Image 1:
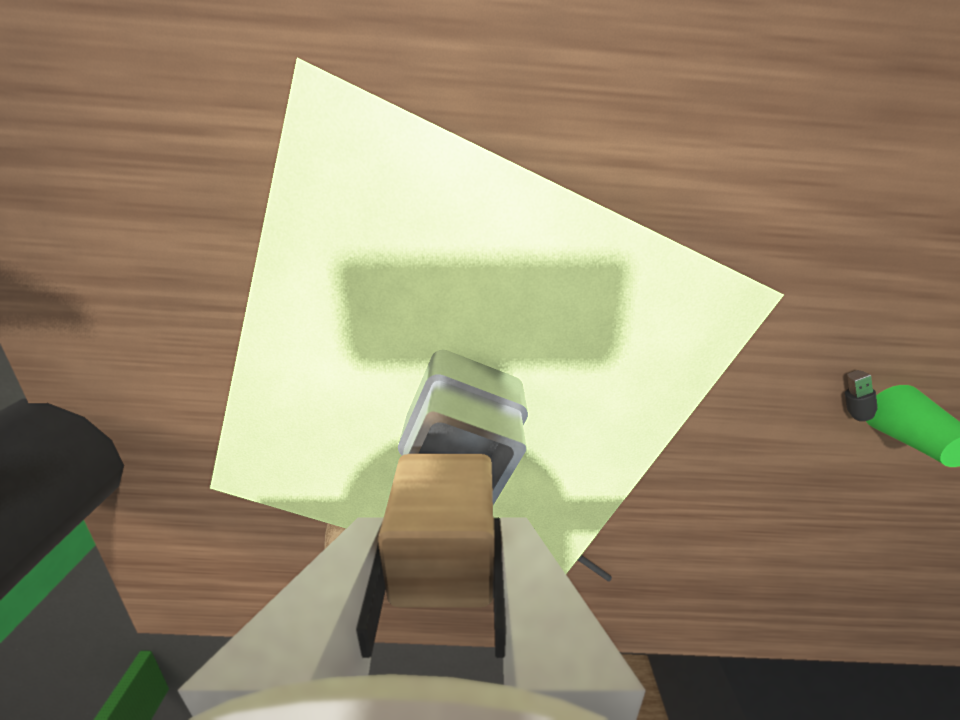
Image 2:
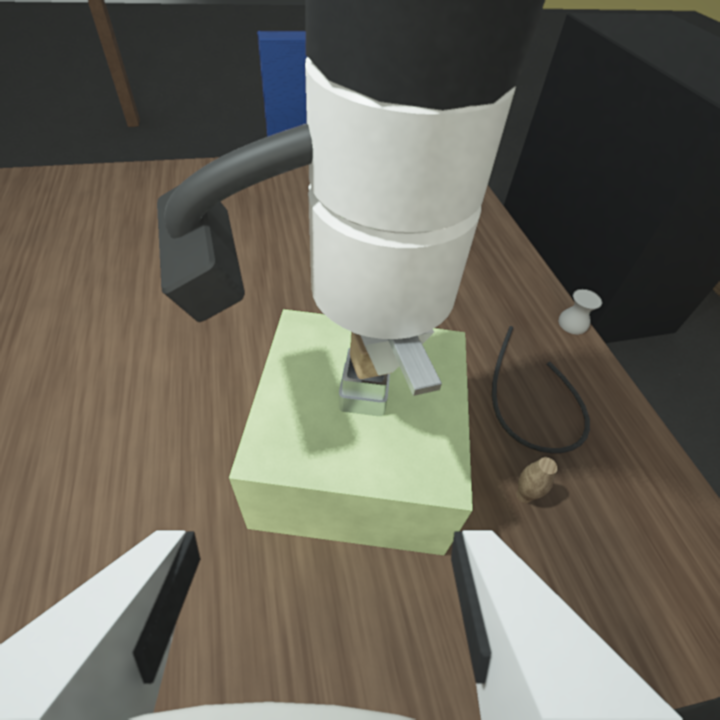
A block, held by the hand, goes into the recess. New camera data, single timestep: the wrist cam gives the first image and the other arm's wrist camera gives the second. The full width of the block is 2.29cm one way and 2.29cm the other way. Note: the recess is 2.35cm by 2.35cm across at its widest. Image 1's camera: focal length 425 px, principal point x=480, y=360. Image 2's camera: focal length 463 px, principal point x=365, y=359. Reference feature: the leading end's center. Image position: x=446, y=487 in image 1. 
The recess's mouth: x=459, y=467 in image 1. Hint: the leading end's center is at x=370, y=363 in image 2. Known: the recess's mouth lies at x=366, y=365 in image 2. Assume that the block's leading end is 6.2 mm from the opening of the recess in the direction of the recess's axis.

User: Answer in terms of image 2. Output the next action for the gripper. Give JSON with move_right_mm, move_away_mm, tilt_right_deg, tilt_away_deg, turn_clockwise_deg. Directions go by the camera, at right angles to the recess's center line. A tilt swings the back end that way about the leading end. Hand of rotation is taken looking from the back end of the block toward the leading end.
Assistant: {"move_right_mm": -2.4, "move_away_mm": 2.3, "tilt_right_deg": 0, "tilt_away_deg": 0, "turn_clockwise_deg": 24}
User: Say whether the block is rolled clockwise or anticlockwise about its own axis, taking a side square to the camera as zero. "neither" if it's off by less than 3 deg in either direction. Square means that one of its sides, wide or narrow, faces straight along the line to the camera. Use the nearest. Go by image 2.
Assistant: anticlockwise
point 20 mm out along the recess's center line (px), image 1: x=455, y=526
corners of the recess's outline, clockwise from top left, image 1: x=434, y=419, x=517, y=449, x=481, y=509, x=403, y=484
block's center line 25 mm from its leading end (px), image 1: x=437, y=574
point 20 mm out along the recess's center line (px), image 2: x=369, y=345
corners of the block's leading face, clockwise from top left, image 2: x=350, y=353, x=381, y=347, x=392, y=372, x=359, y=379
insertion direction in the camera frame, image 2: [-0.07, 0.64, 0.77]
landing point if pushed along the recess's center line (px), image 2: x=370, y=369
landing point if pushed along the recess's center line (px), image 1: x=448, y=471
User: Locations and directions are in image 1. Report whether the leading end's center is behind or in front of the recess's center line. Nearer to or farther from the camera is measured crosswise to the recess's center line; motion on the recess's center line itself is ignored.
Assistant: behind
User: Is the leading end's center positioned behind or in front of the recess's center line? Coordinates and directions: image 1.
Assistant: behind
